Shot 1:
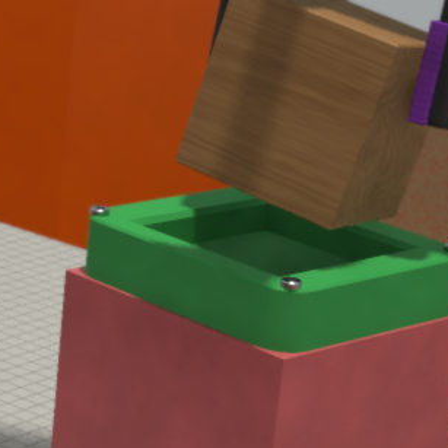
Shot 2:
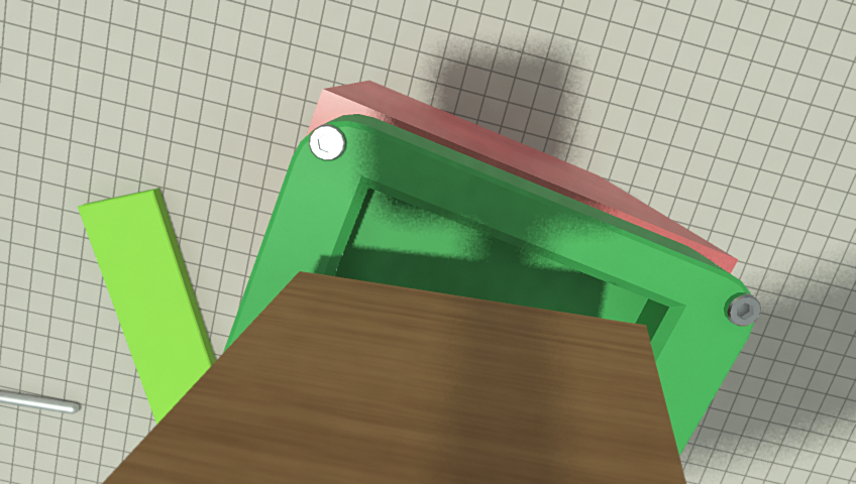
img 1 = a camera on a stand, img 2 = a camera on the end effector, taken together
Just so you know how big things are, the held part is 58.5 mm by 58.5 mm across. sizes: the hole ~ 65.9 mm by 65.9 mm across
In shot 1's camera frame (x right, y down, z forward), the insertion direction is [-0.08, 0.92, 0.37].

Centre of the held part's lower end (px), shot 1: (286, 190)
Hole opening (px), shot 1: (274, 233)
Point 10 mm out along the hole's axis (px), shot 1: (277, 205)
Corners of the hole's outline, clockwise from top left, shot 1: (136, 221), (269, 197), (412, 246), (279, 274)
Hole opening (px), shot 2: (459, 391)
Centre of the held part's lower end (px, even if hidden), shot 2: (450, 435)
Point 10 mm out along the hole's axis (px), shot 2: (462, 417)
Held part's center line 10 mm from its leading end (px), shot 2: (441, 472)
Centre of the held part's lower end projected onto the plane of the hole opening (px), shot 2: (447, 394)
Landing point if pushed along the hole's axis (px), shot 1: (281, 234)
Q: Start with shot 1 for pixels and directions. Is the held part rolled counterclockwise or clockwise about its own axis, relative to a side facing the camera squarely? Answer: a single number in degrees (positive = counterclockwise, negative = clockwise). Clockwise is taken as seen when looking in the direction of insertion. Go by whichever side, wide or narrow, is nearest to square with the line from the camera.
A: -21
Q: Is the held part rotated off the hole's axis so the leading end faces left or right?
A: Left
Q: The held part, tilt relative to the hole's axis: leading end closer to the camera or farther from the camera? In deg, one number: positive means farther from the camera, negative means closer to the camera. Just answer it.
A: -2
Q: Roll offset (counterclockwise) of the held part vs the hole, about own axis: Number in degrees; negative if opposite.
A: 17
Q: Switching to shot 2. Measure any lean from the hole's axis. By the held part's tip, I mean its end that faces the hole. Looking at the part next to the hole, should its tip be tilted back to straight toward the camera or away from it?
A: Its tip should be tilted back away from the camera.
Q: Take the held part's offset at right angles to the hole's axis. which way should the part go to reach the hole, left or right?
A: right
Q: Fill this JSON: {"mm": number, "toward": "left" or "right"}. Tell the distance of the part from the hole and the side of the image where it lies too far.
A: {"mm": 2.5, "toward": "left"}
